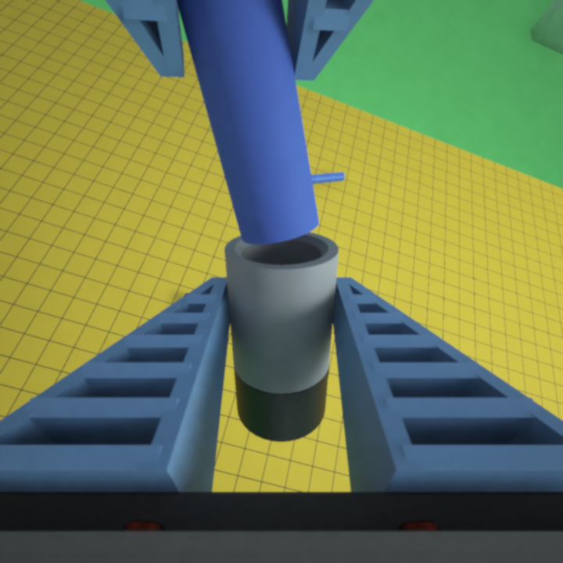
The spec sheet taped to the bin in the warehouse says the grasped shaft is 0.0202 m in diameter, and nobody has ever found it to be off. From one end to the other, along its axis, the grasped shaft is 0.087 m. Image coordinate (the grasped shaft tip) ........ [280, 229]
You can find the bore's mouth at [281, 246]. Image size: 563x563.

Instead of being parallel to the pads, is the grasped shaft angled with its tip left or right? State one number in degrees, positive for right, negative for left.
12
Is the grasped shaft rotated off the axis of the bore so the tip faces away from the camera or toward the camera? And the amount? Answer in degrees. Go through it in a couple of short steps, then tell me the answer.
If it were straight, the grasped shaft would be seen about 73° from end-on
It's seen about 74° from end-on
Its rear end leans 74 - 73 = 1° away from the camera, so its tip points toward the camera
Answer: toward, 1°
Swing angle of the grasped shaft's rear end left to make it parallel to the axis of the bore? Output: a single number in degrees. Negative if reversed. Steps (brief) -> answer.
Tip at [280, 229]
30 mm back along its center line: [251, 99]
If it were straight, that would be at [280, 95]
The difference has a component of 28.9 px left
At about 4.6 px/mm, that's 28.9 / 4.6 = 6.3 mm
Its rear end leans asin(6.3 / 30) = 12° that way, so its tip points right
Answer: -12
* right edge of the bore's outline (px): [321, 246]
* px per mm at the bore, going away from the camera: 1.4
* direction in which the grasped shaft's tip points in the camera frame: [0.21, 0.89, 0.41]
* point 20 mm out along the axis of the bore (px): [281, 163]
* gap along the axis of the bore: 3.8 mm
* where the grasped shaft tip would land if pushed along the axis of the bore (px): [280, 243]
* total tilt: 12°
